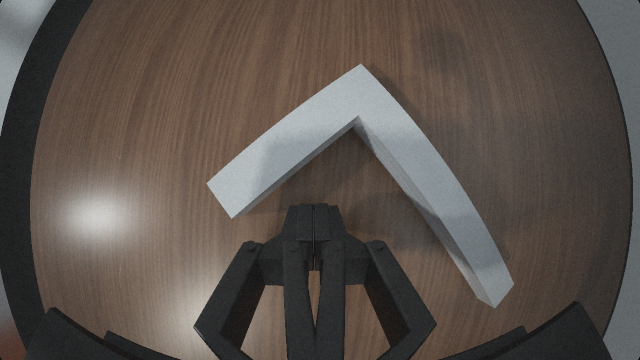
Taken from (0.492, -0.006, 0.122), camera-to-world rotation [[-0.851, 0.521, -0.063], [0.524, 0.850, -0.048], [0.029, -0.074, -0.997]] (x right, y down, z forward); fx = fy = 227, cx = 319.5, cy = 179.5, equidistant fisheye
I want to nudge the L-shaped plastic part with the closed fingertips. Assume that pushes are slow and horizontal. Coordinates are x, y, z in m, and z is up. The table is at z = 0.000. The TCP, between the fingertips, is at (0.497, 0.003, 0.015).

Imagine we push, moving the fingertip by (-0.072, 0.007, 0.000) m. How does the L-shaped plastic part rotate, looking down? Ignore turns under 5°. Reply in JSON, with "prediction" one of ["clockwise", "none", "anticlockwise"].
{"prediction": "clockwise"}
